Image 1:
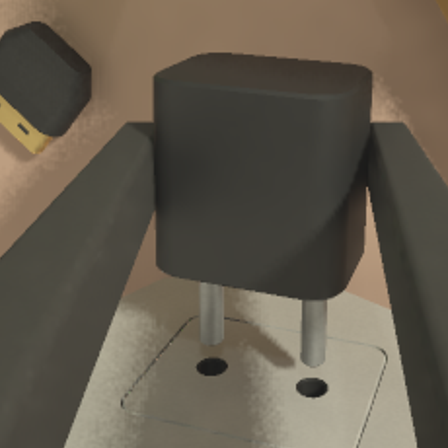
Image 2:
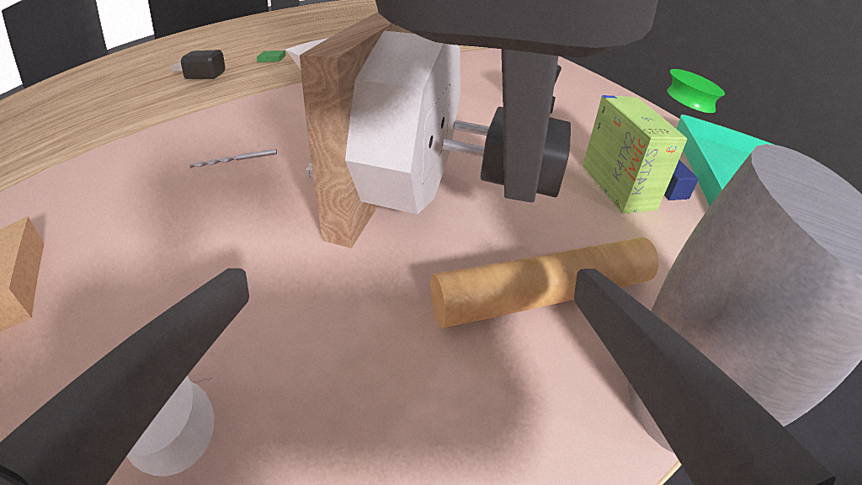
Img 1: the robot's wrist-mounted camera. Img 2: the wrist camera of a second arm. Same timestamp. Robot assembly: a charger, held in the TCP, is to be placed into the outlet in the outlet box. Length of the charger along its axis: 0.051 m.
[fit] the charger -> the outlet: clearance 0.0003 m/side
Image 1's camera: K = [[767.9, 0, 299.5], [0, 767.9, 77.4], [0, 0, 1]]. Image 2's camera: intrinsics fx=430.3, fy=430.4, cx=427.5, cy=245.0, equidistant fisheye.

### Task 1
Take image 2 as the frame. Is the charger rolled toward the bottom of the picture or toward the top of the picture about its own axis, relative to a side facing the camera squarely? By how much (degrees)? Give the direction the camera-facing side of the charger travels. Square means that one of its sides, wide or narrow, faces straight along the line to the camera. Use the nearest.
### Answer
down, 29 degrees
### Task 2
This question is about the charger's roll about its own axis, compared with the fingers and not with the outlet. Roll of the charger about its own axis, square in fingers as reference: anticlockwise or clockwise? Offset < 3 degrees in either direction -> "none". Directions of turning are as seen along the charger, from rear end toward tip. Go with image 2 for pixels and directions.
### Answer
clockwise
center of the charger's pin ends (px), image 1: (261, 350)
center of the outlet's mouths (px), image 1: (261, 376)
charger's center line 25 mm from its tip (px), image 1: (263, 219)
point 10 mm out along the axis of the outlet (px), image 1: (261, 326)
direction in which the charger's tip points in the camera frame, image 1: [-0.03, 0.97, 0.23]
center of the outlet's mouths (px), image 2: (437, 131)
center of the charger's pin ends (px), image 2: (448, 133)
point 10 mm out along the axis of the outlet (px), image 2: (459, 136)
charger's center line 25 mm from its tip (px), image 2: (505, 145)
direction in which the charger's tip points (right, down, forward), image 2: [-0.96, -0.23, 0.18]
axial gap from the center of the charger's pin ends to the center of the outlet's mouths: 5 mm
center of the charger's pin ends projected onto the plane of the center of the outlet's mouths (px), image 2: (437, 131)
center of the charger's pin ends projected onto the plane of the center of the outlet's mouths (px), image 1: (260, 377)
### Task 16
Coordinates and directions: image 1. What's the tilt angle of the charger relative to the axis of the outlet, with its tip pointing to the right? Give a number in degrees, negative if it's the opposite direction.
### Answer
0
